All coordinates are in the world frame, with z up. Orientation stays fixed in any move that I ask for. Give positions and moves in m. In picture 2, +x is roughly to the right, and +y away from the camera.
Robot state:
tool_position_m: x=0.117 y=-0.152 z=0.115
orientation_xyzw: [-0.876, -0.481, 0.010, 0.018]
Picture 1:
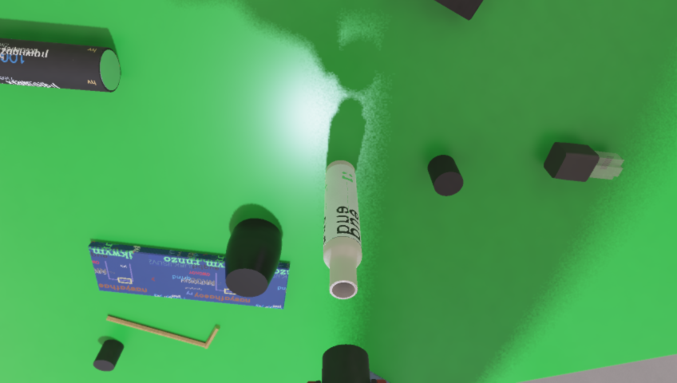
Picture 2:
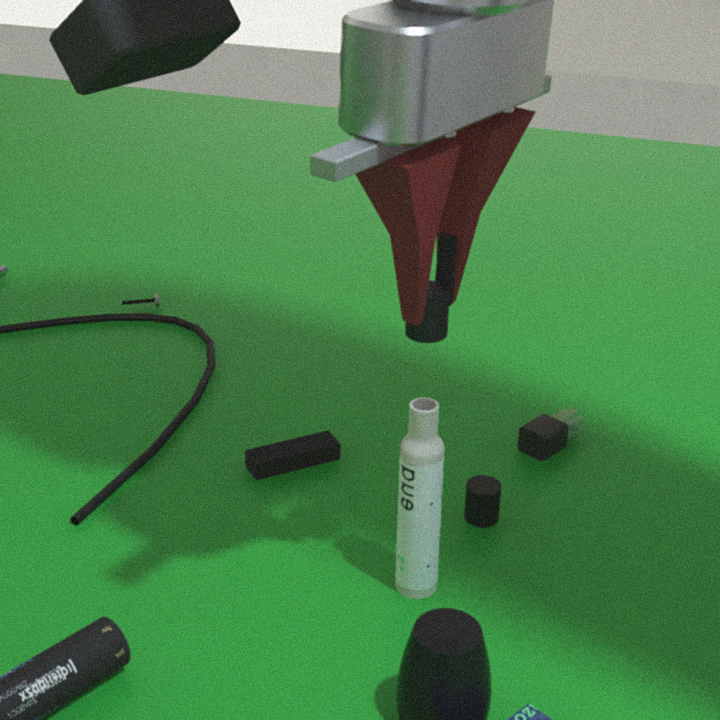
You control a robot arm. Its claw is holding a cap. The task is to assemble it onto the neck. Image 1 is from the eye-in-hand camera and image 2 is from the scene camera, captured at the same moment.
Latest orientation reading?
[-0.876, -0.481, 0.010, 0.018]

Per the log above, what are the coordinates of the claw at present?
x=0.117 y=-0.152 z=0.115
